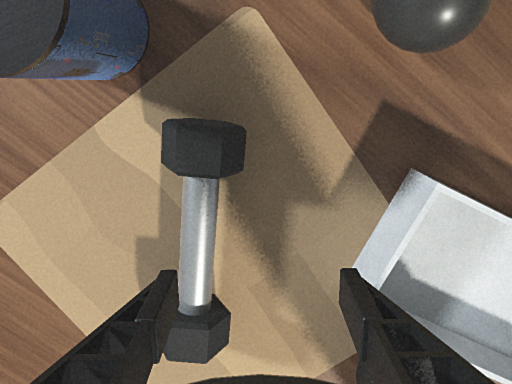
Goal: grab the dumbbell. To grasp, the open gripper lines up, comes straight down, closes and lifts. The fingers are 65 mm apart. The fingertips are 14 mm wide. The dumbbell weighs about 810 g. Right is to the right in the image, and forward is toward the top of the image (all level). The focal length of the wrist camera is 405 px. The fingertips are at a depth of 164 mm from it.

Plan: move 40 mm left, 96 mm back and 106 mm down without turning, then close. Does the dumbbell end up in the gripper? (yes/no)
no

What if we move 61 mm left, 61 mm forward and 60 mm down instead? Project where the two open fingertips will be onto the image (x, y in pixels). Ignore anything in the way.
(74, 121) and (201, 119)

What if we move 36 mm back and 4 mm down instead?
(184, 357) and (333, 356)

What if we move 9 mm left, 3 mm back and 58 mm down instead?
(182, 240) and (301, 239)

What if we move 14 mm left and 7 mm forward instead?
(143, 272) and (305, 271)
